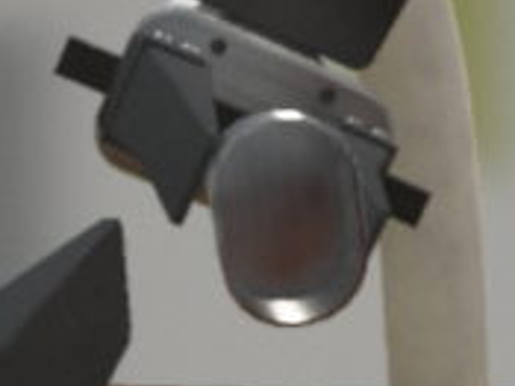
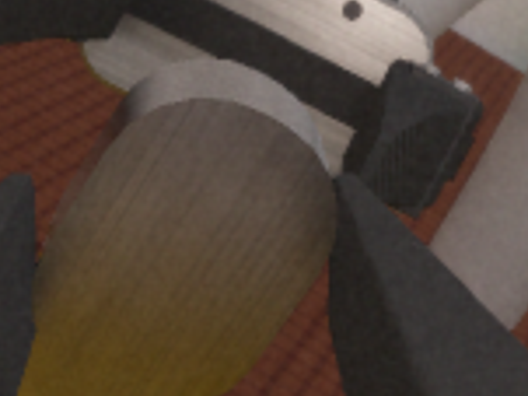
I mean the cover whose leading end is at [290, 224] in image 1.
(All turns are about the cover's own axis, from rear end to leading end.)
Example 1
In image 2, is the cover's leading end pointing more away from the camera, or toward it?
away

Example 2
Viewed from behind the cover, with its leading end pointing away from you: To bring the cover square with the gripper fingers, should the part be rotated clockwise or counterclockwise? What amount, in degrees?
counterclockwise, 32°

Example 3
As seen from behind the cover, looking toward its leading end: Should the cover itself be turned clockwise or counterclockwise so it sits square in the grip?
counterclockwise

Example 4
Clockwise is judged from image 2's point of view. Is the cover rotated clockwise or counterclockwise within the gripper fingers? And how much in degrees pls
clockwise, 32°
